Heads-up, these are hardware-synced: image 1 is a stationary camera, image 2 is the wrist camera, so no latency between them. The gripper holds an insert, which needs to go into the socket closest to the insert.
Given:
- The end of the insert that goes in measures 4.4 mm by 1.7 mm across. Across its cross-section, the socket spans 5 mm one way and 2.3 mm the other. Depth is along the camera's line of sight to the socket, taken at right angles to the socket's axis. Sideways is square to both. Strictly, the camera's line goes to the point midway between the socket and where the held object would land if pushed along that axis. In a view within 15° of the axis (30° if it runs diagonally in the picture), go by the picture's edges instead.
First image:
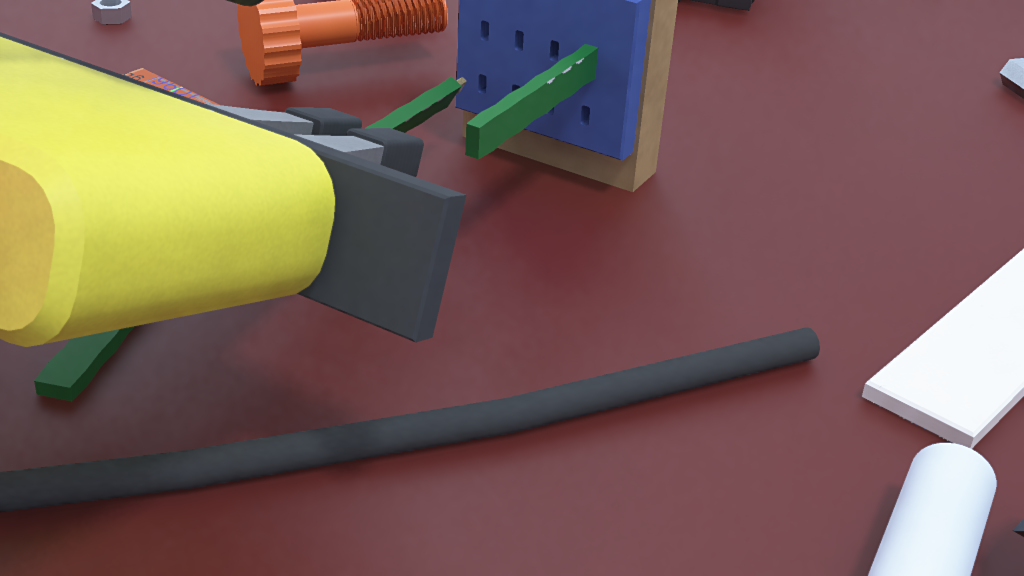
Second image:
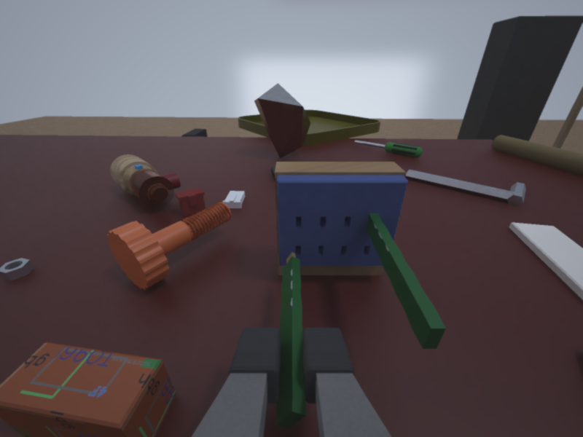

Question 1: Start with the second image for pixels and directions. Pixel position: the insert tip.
[290, 256]
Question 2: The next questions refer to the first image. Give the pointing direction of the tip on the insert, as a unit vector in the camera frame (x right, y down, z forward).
[0.51, -0.45, 0.73]
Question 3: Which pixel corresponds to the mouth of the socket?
[482, 84]
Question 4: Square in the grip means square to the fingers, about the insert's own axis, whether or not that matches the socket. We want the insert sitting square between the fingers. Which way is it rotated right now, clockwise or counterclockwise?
Right now it's rotated clockwise, by 30°.
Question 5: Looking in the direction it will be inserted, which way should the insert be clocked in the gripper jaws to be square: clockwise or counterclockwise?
Counterclockwise
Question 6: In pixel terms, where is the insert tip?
[460, 84]
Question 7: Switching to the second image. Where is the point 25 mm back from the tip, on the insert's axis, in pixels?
[290, 306]
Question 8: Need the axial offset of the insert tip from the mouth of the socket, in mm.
5.0
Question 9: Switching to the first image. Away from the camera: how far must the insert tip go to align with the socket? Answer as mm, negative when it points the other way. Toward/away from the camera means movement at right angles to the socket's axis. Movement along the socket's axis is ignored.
-1.7
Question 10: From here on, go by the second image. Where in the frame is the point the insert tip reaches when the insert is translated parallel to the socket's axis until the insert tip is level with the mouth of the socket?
[291, 249]
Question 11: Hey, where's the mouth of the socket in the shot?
[298, 250]
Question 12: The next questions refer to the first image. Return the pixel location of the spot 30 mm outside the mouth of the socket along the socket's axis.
[412, 128]
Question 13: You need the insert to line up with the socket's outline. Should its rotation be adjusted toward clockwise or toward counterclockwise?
It should be adjusted toward counterclockwise.
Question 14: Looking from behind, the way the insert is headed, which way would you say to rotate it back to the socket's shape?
Counterclockwise.
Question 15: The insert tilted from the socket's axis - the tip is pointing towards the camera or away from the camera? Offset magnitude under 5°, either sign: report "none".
none
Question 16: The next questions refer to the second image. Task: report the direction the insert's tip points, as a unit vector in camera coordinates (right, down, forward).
[0.00, -0.50, 0.87]
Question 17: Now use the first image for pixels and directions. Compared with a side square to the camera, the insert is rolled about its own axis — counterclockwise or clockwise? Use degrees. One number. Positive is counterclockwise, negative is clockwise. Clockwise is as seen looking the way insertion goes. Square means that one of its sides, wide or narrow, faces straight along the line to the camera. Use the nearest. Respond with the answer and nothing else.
19
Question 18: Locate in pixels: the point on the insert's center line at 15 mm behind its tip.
[425, 106]
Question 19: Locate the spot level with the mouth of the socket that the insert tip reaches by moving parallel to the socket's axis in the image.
[472, 78]
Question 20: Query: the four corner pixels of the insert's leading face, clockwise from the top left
[462, 76], [467, 81], [459, 93], [454, 88]
